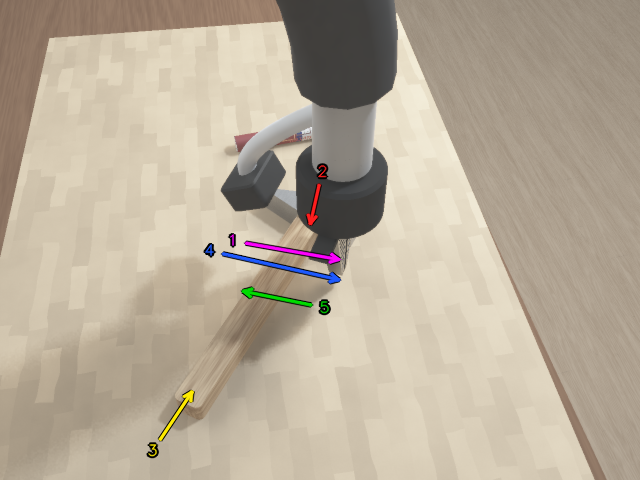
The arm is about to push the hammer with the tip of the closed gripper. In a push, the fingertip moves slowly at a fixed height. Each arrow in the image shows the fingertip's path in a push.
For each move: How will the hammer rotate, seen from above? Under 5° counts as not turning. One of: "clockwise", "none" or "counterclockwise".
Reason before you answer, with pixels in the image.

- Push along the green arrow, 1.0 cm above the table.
Center of mass: (310, 225)
Path: (310, 304) to (243, 291)
Looking along the push, its line passes 8.2 cm left of the center of mass.
Pushing on the left turns it clockwise.
Answer: clockwise
